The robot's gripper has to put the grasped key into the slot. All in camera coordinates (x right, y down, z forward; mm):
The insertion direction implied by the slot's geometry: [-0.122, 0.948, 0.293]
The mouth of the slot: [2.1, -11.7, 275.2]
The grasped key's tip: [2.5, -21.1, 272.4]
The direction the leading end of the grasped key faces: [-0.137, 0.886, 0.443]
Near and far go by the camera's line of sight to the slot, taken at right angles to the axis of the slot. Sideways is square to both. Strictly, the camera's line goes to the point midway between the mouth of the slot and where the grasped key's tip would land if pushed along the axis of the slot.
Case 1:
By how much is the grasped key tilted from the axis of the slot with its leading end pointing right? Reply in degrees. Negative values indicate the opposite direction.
-1
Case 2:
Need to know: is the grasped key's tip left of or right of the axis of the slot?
left
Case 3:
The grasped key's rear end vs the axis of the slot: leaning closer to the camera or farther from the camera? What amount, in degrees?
9 degrees closer
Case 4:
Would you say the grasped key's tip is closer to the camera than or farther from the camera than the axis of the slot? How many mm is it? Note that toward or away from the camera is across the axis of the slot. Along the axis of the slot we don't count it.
0.0 mm
